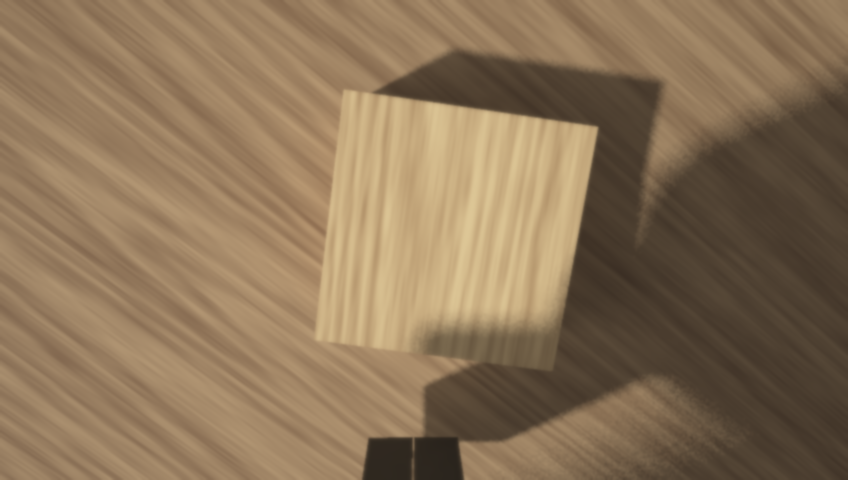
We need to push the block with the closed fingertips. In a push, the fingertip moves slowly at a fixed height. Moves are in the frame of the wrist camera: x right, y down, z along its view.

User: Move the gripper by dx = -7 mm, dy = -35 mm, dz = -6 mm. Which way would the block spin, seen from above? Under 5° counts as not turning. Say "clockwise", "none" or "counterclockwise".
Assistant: clockwise
